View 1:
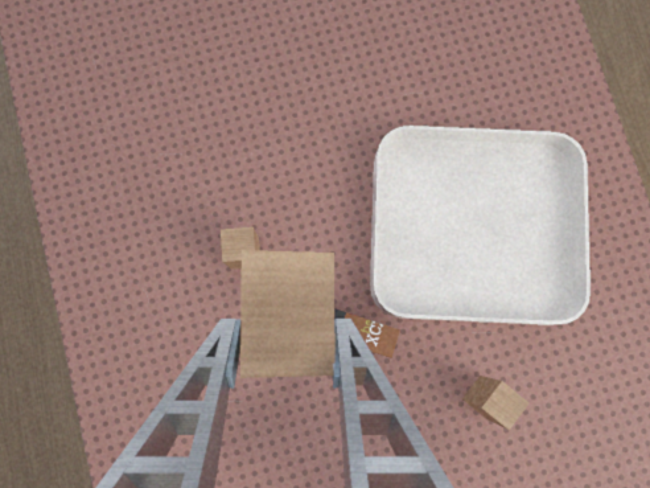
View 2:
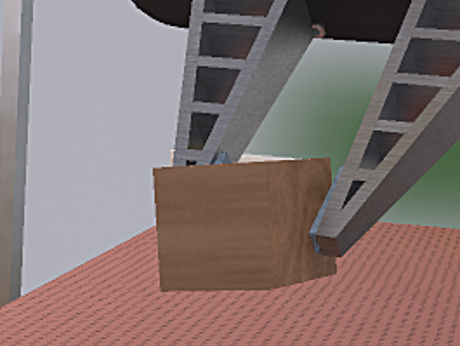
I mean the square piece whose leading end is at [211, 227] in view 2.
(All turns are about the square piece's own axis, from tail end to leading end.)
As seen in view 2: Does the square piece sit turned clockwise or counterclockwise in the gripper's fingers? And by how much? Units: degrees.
8.9 deg counterclockwise
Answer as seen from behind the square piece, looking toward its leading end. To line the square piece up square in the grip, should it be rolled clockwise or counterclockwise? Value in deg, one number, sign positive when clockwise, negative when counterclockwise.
-8.9
